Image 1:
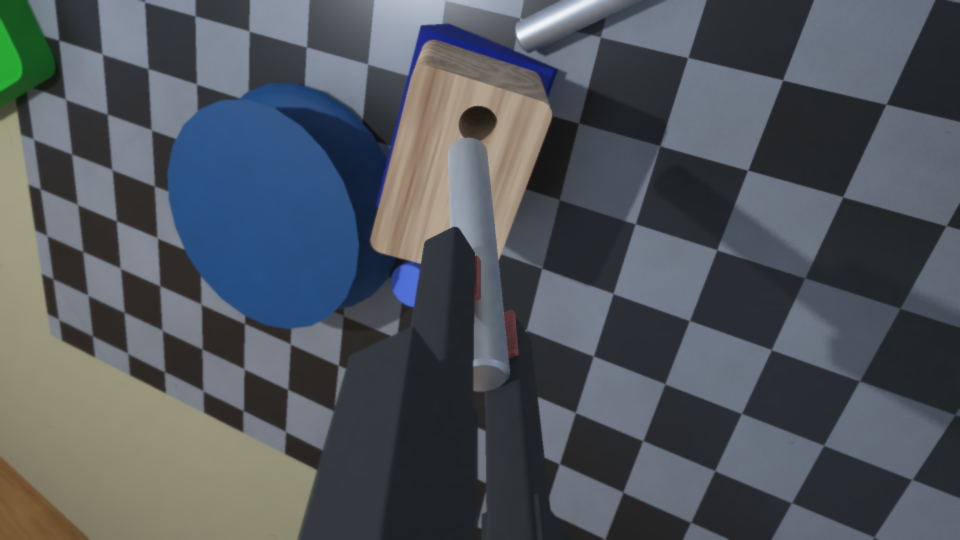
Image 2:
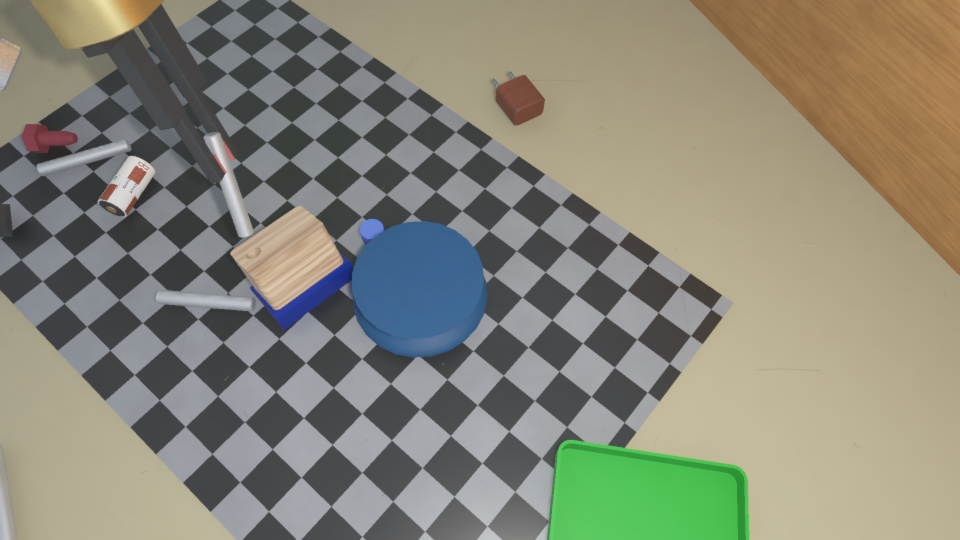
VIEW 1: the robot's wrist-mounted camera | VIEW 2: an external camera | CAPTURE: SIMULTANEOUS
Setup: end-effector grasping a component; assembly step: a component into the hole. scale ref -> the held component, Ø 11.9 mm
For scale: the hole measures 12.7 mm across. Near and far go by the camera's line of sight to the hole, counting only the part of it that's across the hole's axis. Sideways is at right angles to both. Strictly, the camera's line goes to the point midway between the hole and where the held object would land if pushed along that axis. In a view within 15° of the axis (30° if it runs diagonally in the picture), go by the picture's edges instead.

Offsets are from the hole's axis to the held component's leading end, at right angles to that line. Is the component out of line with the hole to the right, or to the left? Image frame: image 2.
right
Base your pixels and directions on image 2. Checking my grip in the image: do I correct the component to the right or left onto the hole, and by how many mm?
Left, 3.5 mm
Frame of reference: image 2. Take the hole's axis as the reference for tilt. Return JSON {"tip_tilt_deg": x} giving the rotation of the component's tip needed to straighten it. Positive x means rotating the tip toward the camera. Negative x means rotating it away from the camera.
{"tip_tilt_deg": -9.3}
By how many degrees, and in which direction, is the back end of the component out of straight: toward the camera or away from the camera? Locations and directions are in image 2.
9.3°, away from the camera
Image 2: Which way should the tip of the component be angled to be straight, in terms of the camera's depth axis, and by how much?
Away from the camera, 9.3°
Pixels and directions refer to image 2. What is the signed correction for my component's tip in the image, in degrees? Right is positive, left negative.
13.3°
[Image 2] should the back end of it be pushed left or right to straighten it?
left
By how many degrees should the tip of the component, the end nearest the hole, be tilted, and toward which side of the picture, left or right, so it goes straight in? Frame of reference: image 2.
13.3° to the right
